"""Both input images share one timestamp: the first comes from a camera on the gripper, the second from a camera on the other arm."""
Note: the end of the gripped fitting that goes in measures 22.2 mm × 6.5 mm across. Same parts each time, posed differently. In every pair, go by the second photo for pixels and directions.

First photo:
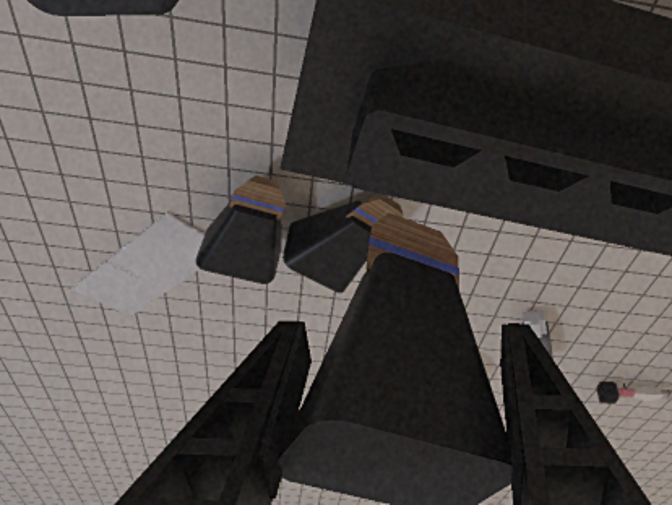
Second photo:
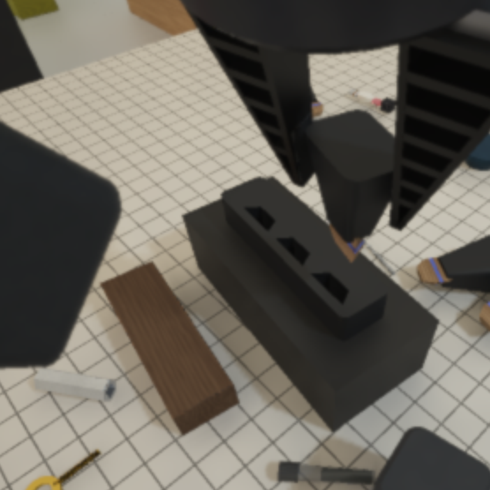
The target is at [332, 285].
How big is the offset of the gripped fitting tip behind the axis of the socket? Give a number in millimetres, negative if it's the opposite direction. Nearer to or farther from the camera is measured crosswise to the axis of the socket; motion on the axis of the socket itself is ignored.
-0.6
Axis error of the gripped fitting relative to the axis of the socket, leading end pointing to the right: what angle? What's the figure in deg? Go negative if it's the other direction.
-1
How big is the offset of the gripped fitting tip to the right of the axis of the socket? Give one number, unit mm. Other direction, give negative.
5.8
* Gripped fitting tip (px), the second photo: [347, 250]
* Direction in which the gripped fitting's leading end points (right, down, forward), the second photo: [-0.02, 0.56, 0.83]

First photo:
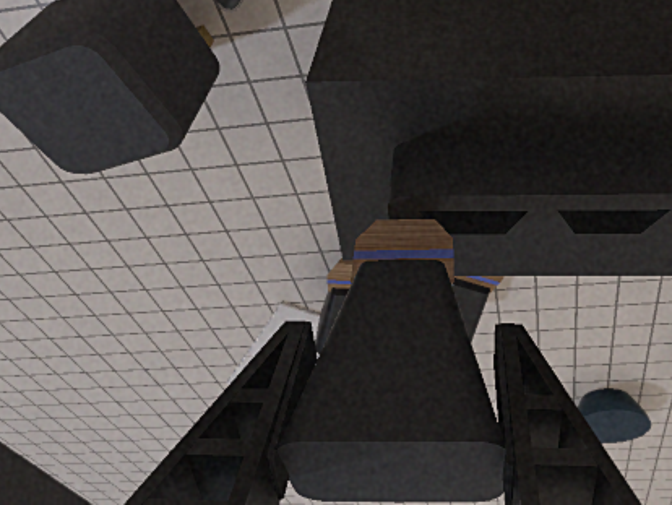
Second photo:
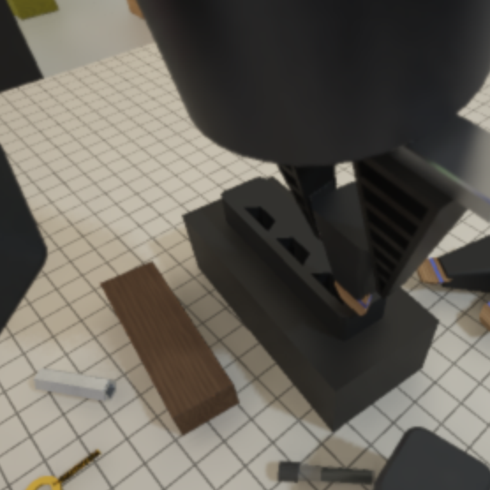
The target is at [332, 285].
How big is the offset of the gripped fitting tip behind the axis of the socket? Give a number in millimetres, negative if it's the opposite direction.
-12.0
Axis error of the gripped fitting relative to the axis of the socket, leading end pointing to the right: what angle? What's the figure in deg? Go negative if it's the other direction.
0
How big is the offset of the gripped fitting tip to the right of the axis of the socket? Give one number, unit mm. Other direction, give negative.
10.9
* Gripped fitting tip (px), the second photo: [354, 304]
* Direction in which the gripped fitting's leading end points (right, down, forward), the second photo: [0.00, 0.61, 0.79]

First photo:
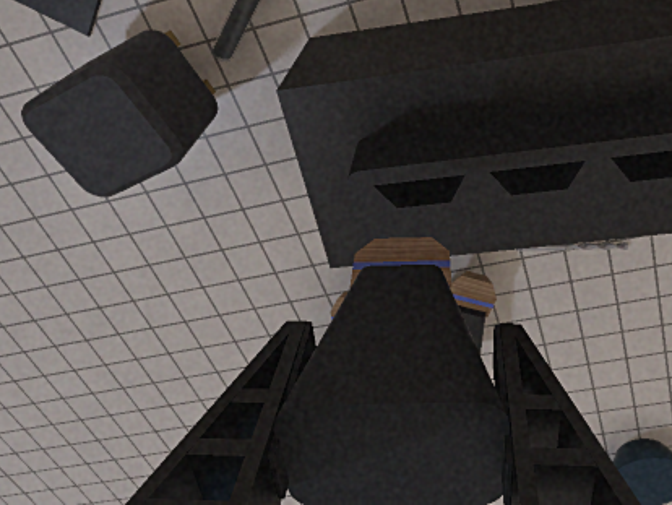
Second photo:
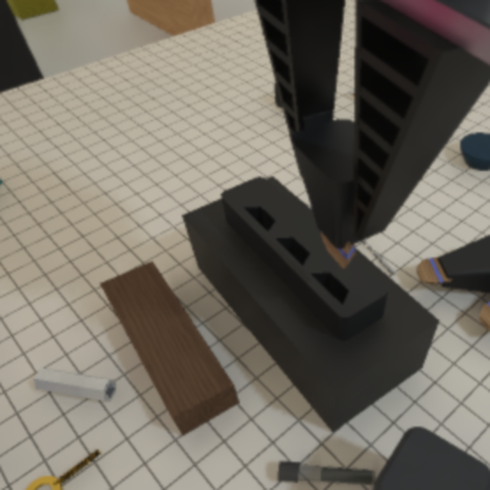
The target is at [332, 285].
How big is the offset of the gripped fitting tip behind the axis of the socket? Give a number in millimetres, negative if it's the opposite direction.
-2.8
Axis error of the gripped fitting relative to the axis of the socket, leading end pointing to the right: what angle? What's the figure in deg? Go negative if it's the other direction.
1
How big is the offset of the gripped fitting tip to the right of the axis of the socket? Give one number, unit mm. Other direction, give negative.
2.6
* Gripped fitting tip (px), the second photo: [339, 258]
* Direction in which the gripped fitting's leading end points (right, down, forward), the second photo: [0.02, 0.61, 0.79]

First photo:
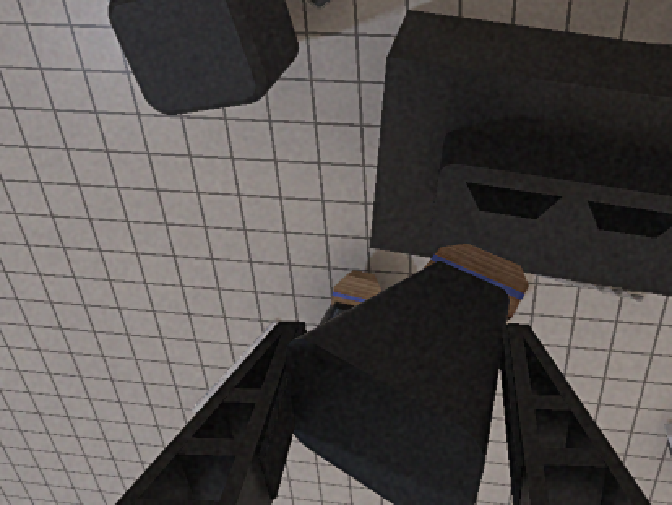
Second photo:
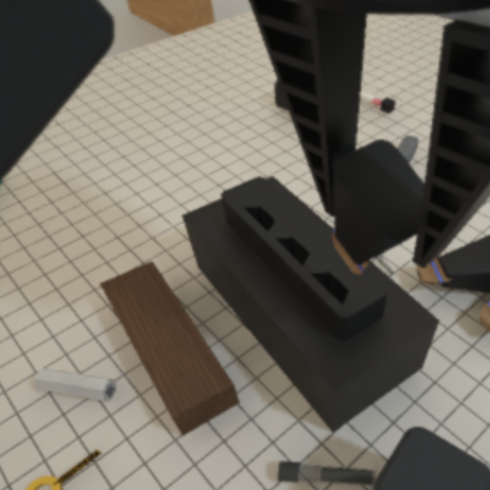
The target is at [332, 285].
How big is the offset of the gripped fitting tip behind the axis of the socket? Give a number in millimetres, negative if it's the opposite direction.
-0.7
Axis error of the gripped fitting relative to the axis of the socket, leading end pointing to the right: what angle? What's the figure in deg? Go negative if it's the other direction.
-13
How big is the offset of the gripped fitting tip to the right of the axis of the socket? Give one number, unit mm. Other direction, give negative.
6.2
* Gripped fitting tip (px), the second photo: [347, 258]
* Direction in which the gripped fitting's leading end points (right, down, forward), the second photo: [-0.21, 0.29, 0.93]
